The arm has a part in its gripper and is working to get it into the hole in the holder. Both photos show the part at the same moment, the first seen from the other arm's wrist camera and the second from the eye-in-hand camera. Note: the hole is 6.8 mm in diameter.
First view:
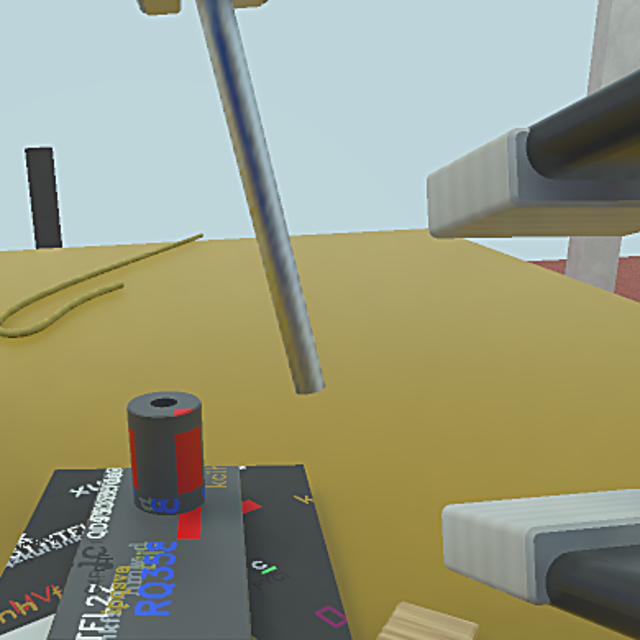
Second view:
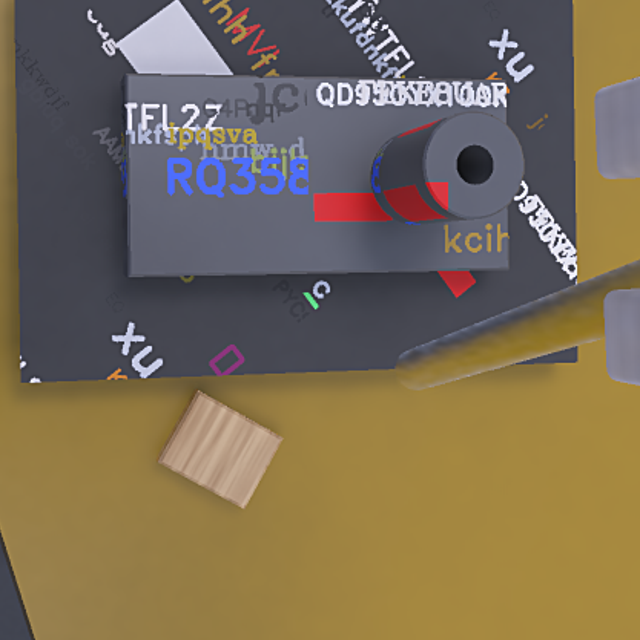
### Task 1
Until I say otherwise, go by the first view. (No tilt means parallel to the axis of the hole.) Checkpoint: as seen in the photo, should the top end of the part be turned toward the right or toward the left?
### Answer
right
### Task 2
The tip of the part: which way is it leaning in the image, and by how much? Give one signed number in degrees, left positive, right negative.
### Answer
-13°
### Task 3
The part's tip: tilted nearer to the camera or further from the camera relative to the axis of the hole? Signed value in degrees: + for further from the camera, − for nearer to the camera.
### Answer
0
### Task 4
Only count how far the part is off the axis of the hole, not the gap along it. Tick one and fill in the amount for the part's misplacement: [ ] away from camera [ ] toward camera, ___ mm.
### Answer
Toward camera, 14 mm
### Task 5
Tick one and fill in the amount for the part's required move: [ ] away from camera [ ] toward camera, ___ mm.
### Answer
Away from camera, 14 mm
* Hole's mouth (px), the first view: (163, 402)
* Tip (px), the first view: (310, 388)
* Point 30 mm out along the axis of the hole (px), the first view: (156, 280)
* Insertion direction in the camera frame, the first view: [0.06, 0.95, 0.32]
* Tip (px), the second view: (414, 369)
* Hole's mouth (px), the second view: (475, 164)
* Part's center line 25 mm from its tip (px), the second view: (485, 346)
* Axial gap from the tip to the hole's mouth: 7 mm
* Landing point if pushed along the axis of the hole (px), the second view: (398, 365)
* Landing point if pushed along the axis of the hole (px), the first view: (310, 419)
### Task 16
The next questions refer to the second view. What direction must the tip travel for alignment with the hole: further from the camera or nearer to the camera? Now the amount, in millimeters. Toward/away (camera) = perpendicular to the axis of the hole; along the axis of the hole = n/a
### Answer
14 mm further
